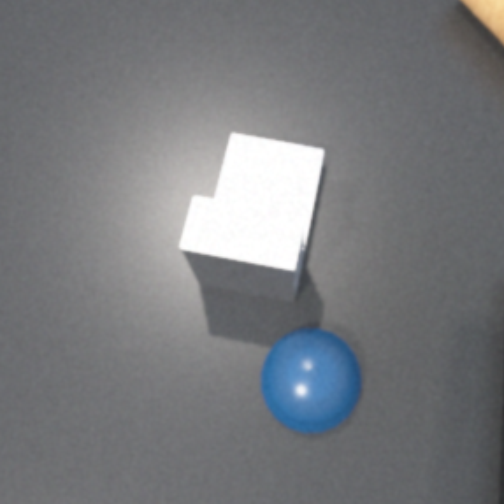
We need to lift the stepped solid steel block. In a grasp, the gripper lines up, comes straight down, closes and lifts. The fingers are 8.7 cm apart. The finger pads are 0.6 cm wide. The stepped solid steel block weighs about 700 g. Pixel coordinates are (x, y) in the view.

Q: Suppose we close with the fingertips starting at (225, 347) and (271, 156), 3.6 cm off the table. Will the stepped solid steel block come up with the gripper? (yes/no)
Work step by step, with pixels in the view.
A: Way in: clear.
The fingers overlap it by 2.2 cm from their tips.
Width at the pads: 2.1 cm
Once gripped, the pads press on it head-on.
Weight: about 700 g
Center of mass: (254, 231), 1.2 cm horizontally from the middle of where it's gripped
The pads can hold that.
Answer: yes
